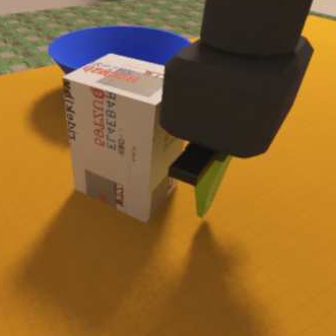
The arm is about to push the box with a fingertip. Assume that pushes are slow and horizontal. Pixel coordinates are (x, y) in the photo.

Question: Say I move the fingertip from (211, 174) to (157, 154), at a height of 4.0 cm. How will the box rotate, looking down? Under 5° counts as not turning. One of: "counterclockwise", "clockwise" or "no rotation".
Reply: no rotation
